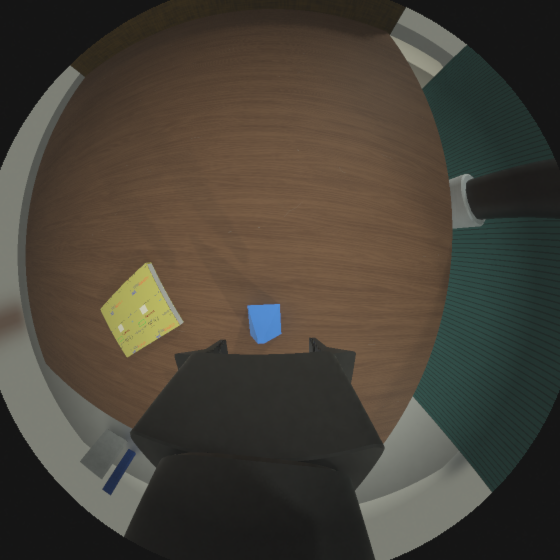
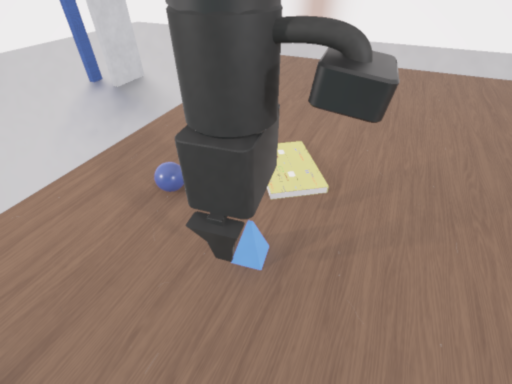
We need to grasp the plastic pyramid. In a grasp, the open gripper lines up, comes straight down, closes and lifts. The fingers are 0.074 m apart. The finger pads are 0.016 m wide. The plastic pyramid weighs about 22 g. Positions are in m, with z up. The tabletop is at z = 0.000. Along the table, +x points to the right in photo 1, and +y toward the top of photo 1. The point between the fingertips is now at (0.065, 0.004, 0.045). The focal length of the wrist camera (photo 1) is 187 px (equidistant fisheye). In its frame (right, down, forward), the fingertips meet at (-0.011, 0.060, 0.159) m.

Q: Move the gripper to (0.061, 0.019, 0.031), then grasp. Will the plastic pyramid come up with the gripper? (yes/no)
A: yes
